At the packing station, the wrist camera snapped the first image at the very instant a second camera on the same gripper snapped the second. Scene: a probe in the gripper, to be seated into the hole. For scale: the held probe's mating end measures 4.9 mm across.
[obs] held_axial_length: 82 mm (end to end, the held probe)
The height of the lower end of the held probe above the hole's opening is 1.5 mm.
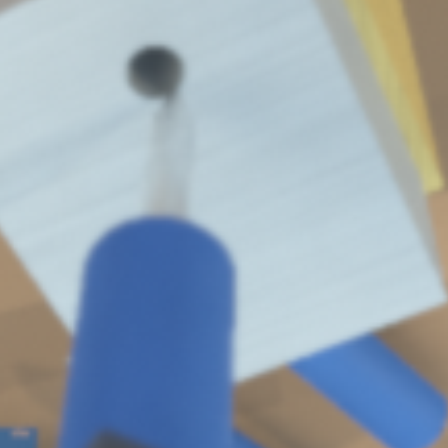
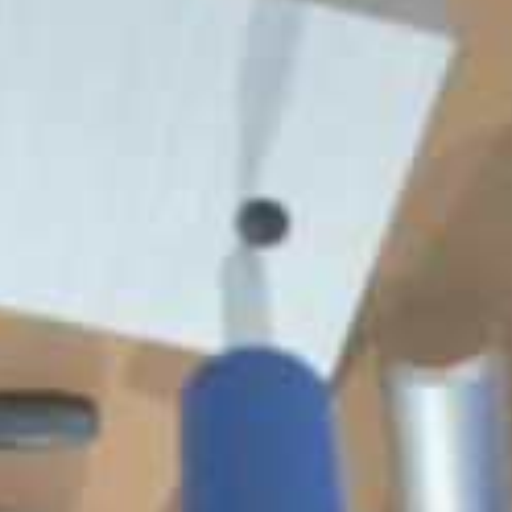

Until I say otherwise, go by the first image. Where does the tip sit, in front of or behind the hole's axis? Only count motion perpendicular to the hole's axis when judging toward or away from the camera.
Behind

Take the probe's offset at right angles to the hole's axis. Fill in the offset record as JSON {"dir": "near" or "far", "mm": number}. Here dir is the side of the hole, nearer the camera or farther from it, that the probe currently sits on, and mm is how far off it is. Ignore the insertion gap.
{"dir": "far", "mm": 1}

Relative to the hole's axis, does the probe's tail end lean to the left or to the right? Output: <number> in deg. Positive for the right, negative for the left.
-4

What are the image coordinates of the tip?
[176, 90]

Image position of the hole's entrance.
[155, 72]

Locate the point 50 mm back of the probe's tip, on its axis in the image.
[145, 433]

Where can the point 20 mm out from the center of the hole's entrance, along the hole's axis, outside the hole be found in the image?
[158, 187]

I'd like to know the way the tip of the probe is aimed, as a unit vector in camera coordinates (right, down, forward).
[0.07, -0.75, 0.66]

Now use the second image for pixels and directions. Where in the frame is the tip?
[240, 238]

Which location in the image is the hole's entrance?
[262, 223]

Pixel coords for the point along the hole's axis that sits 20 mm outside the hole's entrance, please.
[264, 339]

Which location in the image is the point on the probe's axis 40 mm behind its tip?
[258, 475]

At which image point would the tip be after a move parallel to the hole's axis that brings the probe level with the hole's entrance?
[240, 230]

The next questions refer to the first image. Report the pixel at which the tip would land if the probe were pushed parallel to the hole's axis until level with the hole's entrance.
[176, 82]
